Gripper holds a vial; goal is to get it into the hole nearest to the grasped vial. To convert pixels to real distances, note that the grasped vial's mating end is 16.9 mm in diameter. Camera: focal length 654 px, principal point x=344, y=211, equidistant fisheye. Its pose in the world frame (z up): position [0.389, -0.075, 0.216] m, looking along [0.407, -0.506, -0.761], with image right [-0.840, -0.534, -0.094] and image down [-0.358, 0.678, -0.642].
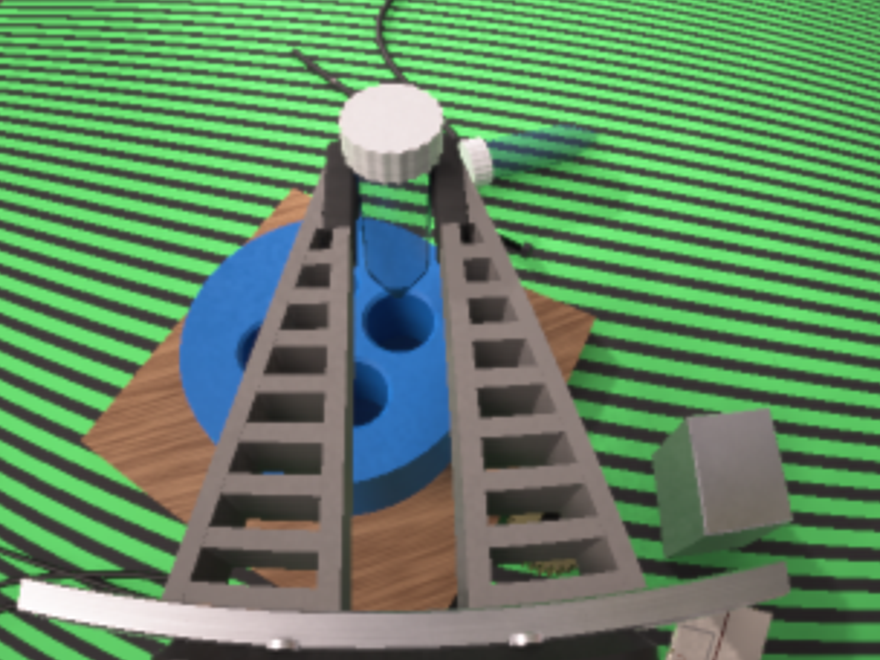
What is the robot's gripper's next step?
It's lined up and straight, so guide it straight in.
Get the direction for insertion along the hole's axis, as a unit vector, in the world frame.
[0.00, 0.00, -1.00]
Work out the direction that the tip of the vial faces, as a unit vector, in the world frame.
[0.01, 0.00, -1.00]
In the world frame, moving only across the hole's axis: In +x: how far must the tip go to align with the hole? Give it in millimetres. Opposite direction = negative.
0
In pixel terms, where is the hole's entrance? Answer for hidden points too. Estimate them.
x=400, y=319
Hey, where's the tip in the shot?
x=398, y=292
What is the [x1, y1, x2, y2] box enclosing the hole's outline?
[365, 291, 434, 349]
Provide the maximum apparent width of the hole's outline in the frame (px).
69 px
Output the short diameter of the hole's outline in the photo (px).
59 px
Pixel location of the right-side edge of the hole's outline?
x=434, y=317
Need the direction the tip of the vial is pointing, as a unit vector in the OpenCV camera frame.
[0.08, 0.64, 0.77]
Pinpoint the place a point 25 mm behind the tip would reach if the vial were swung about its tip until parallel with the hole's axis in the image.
x=395, y=237
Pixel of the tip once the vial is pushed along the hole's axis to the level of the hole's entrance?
x=399, y=323
